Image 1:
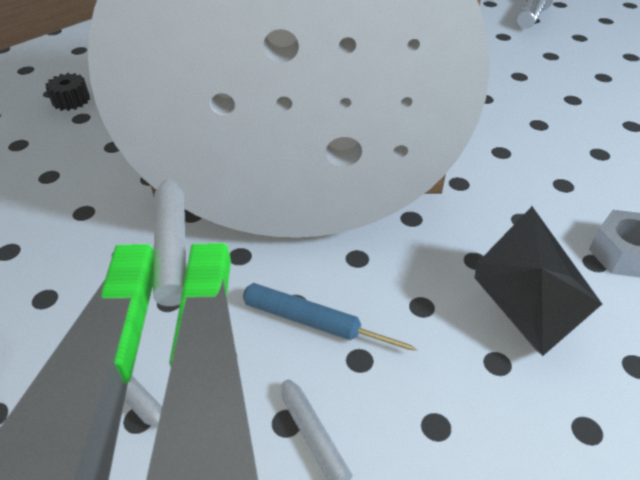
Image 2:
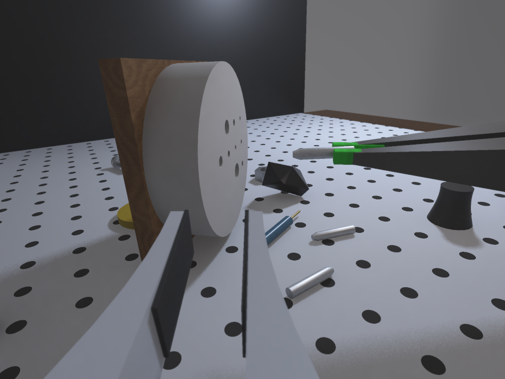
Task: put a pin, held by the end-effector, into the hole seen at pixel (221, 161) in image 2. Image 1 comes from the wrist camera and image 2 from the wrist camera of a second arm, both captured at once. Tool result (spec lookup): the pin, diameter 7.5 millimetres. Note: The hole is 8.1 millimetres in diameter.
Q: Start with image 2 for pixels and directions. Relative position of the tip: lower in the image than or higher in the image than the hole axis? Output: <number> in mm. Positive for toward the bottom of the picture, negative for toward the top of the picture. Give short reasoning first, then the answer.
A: Tip at (292, 154), hole at (221, 161)
Gap along the axis ≈ 52.5 mm
Pushed straight in, it lands at (216, 153)
Its miss has a component of 8.5 px toward the top of the picture
Scale that way ≈ 1.42 px/mm
Offset = 8.5 / 1.42 = 6.0 mm
=> -6.0
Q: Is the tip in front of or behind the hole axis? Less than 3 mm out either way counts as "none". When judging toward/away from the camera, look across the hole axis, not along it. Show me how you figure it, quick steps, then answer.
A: Image 2: tip at (292, 154), hole at (221, 161)
Image 1: tip at (169, 185), hole at (222, 104)
Let g be the gap along the axis, d the offset away from image 2's camera, and s the offset downward in image 2
s ≈ -6.0 mm
In image 2 it looks 46.9 mm out along the axis: 0.95 g + 0.3 d = 46.9
In image 1 it looks -10.3 mm across the axis (right is positive): 1.0 d - 0.02 s = -10.3
Solving: g = 52.7 mm, d = -10.4 mm
=> In front
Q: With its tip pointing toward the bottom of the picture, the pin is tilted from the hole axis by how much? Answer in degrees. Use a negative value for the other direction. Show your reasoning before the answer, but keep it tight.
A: Tip at (292, 154)
20 mm back along its center line: (323, 153)
If it were straight, that would be at (324, 155)
The difference has a component of 2.0 px toward the top of the picture
At about 1.56 px/mm, that's 2.0 / 1.56 = 1.3 mm
Its rear end leans asin(1.3 / 20) = 4° that way, so its tip points toward the bottom of the picture
=> 4
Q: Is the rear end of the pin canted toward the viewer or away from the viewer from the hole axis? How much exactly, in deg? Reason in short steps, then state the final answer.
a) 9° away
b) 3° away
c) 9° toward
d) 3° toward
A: If it were straight, the pin would be seen about 86° from end-on
It's seen about 95° from end-on
Its rear end leans 95 - 86 = 9° away from the viewer, so its tip points toward the viewer
=> a
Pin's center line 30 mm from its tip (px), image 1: (169, 265)
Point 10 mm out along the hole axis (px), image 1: (219, 121)
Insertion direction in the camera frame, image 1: [-0.02, -0.72, 0.69]
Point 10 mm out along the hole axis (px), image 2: (234, 162)
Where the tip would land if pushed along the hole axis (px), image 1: (194, 81)
